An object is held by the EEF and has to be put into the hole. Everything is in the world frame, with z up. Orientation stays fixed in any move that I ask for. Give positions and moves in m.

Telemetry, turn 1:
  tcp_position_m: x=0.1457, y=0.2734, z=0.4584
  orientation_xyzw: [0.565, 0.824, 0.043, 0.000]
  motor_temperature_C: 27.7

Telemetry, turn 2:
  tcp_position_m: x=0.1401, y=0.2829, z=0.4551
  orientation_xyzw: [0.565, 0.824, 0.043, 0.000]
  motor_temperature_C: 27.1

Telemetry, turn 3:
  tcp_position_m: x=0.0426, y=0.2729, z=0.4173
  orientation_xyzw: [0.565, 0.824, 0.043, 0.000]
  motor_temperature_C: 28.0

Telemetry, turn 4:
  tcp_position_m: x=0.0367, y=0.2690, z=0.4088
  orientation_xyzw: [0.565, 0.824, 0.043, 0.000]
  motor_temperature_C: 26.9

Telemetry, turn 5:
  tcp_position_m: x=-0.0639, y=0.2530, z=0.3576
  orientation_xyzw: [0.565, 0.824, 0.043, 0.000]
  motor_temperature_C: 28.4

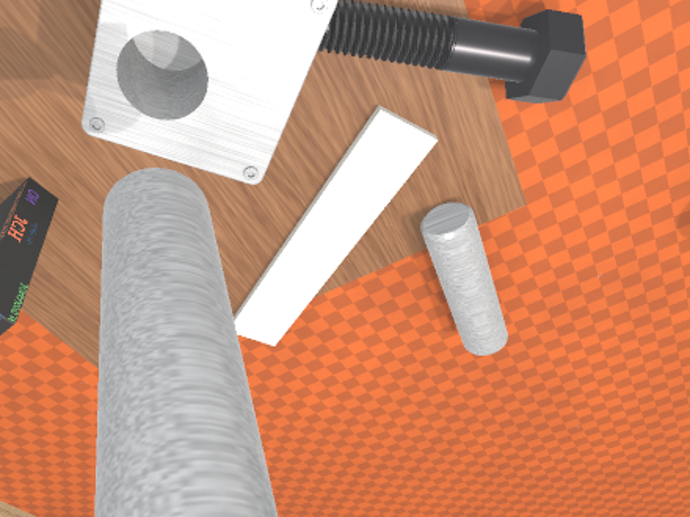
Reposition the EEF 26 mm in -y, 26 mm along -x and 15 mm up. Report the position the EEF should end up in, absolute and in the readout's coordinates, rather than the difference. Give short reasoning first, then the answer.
Now at x=-0.0639, y=0.2530, z=0.3576
Move by x=-0.0260, y=-0.0260, z=0.0150
x: -0.0639 - 0.0260 = -0.0899
y: 0.2530 - 0.0260 = 0.2270
z: 0.3576 + 0.0150 = 0.3726
So: x=-0.0899, y=0.2270, z=0.3726
